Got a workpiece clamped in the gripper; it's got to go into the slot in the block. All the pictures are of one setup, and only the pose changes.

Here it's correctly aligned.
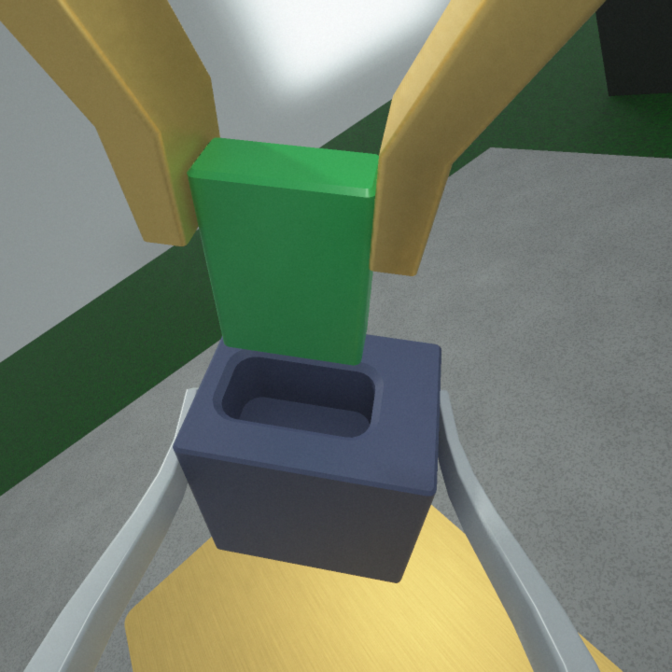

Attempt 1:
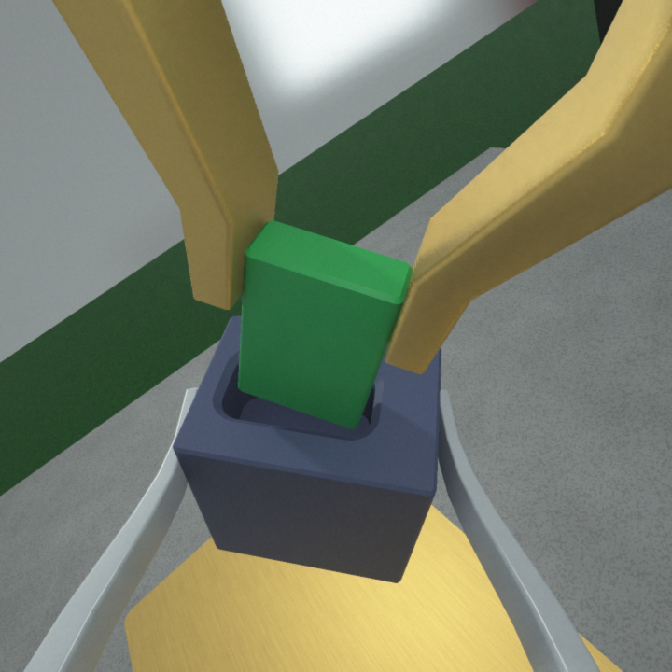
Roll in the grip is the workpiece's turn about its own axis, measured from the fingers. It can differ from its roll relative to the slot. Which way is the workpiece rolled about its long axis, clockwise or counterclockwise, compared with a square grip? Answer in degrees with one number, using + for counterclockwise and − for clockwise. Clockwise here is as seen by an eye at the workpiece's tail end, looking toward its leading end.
0.0

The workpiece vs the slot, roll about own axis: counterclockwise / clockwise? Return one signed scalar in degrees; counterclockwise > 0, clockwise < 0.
-6.4
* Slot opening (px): (299, 390)

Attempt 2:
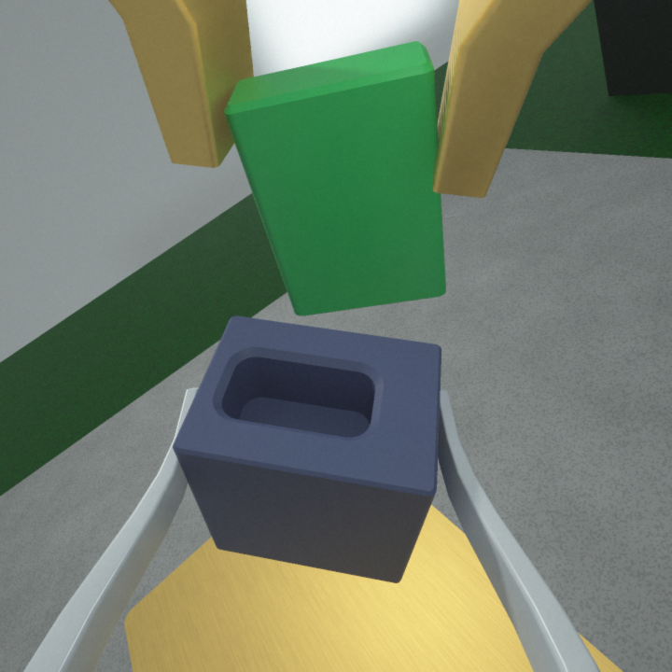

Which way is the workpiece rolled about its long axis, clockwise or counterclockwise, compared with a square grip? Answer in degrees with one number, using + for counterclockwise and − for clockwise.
+9.2

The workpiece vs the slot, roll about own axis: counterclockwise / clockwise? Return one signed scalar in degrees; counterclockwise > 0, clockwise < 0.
+9.3
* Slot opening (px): (299, 390)

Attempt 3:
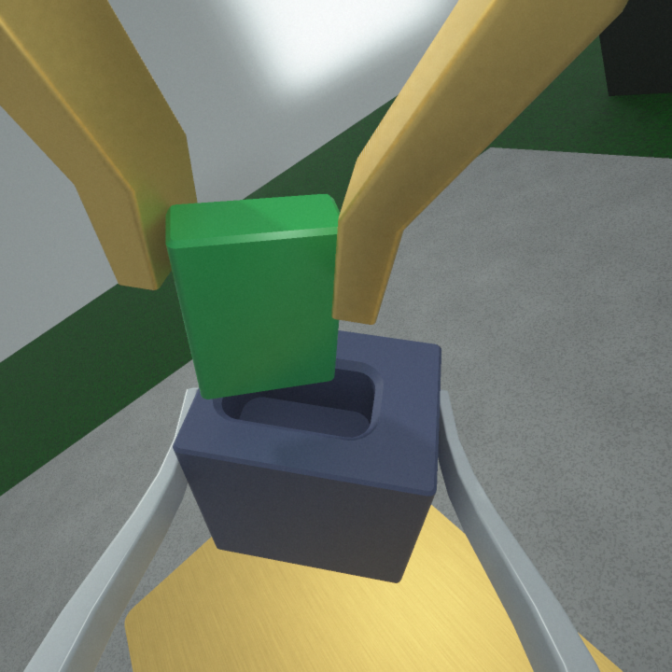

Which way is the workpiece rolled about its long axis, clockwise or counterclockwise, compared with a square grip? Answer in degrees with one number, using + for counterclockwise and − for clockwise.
+23.3

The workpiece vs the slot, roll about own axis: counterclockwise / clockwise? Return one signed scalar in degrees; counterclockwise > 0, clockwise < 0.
+23.3
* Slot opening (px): (299, 390)

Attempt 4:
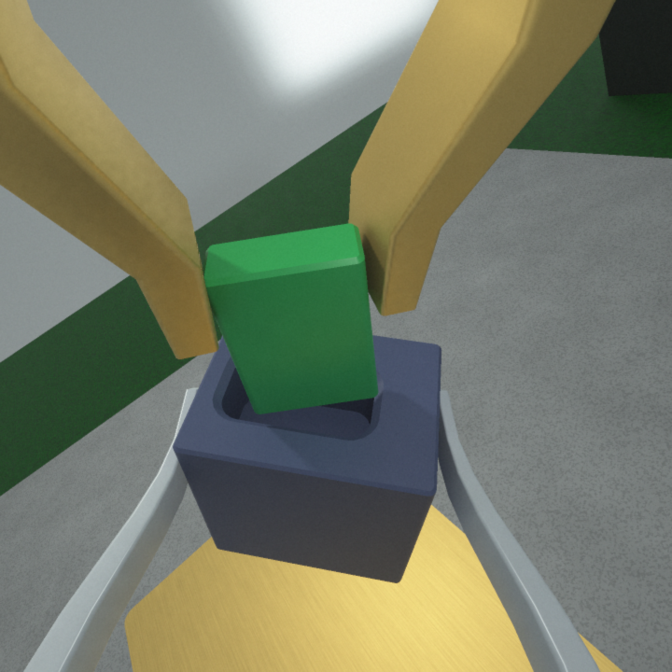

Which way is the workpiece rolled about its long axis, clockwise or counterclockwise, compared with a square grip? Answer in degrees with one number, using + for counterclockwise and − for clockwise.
-12.6

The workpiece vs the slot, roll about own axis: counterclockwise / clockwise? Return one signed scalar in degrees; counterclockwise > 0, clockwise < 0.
+14.9
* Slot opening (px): (299, 390)

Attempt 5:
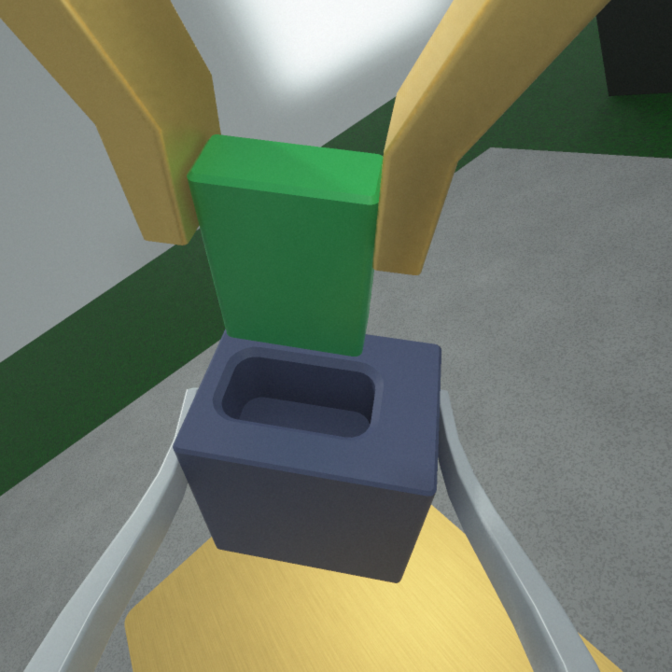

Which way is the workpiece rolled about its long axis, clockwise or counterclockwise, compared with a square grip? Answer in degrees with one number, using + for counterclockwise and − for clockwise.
-0.1

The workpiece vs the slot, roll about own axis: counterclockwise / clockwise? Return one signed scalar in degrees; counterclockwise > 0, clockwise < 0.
0.0
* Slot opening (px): (299, 390)
